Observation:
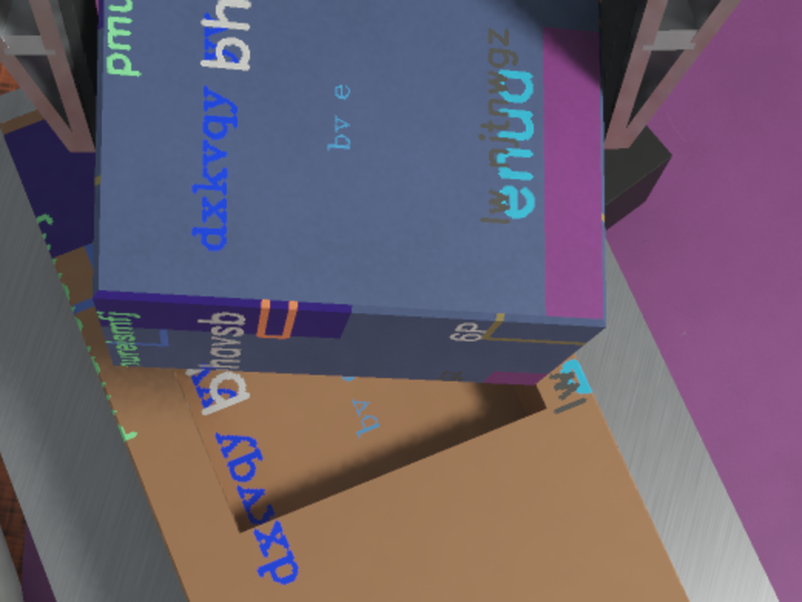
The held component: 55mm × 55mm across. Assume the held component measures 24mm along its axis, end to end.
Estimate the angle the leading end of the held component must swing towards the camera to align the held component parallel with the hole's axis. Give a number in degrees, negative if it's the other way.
4

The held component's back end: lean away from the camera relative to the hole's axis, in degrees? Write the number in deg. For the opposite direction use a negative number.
-4

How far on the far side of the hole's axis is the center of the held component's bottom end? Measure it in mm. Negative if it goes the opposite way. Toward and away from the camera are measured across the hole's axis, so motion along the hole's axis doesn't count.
-1.7

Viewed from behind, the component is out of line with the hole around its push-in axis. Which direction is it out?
Clockwise

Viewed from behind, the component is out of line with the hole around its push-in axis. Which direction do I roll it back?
Counterclockwise

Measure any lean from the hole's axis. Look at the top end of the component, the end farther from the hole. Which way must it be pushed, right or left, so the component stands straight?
Left

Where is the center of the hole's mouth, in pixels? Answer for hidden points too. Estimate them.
(330, 323)

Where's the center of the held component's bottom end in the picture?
(330, 172)

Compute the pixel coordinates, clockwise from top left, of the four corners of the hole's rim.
(119, 239), (417, 124), (547, 408), (239, 533)

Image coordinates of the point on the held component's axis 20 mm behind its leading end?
(355, 81)

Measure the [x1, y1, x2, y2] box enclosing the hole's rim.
[119, 124, 547, 533]

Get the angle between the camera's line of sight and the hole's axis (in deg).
23 deg

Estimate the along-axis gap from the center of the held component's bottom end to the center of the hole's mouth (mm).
52.4 mm
